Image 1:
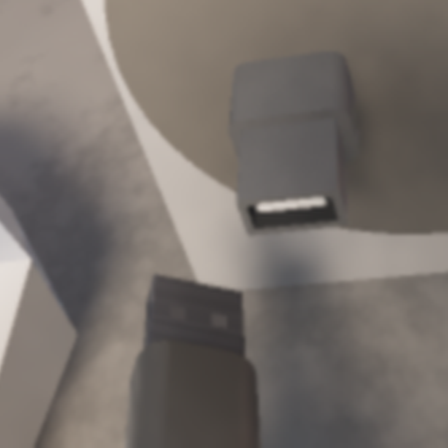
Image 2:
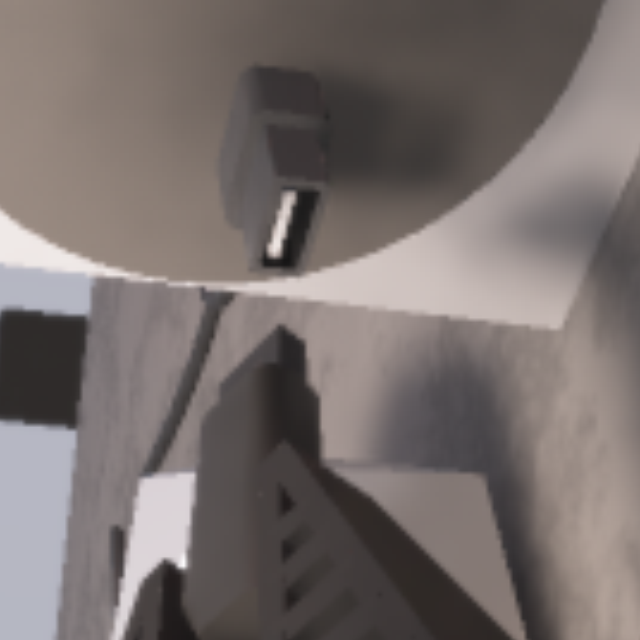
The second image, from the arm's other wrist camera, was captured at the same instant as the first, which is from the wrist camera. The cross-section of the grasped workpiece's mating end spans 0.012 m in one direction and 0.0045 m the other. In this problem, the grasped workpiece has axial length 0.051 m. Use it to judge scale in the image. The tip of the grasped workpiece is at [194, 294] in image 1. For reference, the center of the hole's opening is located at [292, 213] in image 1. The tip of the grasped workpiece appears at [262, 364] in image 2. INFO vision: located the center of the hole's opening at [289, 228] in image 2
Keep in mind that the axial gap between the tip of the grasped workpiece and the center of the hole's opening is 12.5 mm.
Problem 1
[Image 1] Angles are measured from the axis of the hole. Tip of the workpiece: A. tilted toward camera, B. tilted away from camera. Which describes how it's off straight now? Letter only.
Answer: B
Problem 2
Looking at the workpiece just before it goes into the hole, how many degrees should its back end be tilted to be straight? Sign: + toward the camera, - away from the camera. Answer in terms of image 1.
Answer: -11°
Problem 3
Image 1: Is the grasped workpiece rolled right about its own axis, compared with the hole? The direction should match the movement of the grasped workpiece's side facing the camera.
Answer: Yes
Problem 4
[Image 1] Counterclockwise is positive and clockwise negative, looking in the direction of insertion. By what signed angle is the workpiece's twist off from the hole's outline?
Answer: -29°
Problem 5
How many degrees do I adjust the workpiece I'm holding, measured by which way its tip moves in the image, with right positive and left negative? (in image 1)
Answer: 5°
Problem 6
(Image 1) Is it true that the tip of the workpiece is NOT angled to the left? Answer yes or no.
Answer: no
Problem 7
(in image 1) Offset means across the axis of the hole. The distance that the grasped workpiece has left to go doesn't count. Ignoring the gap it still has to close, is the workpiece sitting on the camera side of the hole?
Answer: No
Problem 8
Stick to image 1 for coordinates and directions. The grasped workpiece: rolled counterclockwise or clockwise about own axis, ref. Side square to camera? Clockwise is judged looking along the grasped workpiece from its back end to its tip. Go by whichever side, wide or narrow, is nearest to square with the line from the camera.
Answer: Clockwise
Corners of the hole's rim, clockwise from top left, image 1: [245, 206], [332, 196], [339, 221], [253, 229]
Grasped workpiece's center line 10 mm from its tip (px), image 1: [193, 360]
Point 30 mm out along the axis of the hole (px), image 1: [289, 442]
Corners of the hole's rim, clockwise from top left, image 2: [281, 185], [320, 190], [296, 270], [259, 265]
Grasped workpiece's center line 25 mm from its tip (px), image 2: [257, 475]
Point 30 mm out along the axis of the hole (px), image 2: [323, 380]
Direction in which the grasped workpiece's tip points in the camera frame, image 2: [0.15, -0.46, 0.88]
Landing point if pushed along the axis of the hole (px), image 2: [251, 303]
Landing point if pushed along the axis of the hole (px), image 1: [203, 212]
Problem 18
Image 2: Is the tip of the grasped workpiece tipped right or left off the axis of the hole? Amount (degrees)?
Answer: Right, 6 deg
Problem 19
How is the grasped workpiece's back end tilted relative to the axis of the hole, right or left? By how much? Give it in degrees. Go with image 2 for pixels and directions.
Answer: Left, 6 deg
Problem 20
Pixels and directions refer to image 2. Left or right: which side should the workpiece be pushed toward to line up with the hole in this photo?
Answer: right
